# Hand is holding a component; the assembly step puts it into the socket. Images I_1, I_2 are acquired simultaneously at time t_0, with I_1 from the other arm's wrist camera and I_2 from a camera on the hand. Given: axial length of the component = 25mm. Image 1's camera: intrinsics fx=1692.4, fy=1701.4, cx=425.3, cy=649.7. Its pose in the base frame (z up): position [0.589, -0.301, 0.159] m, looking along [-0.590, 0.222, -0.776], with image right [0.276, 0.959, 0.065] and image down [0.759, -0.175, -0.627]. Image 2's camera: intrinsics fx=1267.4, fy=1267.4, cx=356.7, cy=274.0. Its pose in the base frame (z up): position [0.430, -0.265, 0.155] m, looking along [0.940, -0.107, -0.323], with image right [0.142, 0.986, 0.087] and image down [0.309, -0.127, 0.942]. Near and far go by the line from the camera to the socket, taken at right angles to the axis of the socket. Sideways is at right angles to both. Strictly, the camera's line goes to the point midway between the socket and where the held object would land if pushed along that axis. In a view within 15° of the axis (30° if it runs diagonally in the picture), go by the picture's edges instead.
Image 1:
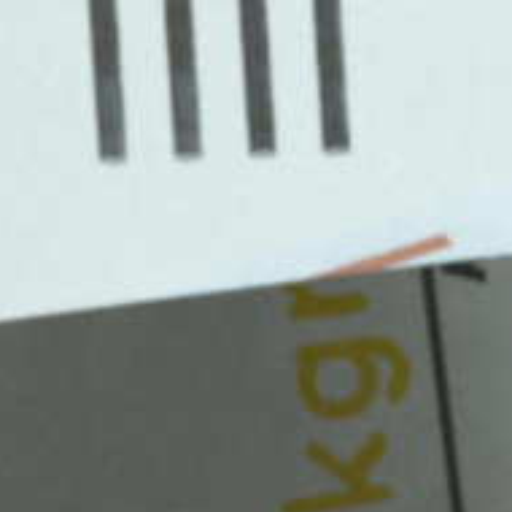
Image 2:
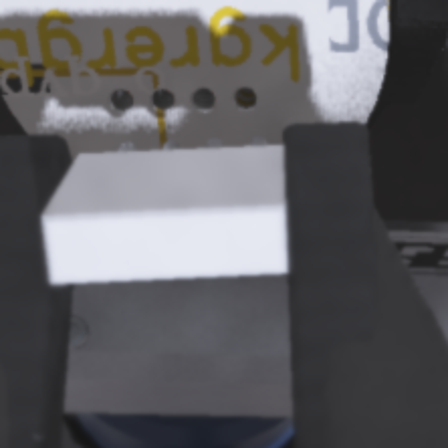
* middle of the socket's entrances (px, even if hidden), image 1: [213, 294]
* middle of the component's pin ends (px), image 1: [225, 156]
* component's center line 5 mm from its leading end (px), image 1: [218, 49]
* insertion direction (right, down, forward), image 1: [0.13, 0.97, 0.21]
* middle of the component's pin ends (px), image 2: [193, 147]
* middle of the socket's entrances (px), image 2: [183, 100]
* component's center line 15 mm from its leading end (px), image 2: [178, 201]
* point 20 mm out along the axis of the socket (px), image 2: [142, 212]
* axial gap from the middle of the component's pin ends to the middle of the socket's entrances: 6.2 mm
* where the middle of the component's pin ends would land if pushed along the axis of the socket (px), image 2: [203, 116]
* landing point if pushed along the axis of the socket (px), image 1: [245, 289]

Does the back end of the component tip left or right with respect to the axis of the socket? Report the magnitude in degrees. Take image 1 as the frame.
right, 5°

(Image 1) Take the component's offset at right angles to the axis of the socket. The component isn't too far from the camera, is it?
No, it isn't.

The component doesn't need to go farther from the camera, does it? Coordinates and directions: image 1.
Yes, it does.

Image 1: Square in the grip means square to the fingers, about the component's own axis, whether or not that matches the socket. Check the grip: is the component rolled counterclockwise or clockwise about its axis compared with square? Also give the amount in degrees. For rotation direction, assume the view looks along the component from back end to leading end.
0°

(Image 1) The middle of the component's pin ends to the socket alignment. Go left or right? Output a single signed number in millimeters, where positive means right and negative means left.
-1.6

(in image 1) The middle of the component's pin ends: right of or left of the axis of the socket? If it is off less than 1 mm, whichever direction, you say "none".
right

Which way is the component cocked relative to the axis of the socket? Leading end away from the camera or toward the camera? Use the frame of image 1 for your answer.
toward

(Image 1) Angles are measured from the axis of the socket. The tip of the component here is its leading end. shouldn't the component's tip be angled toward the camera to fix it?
no

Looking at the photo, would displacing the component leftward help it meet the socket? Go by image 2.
Yes
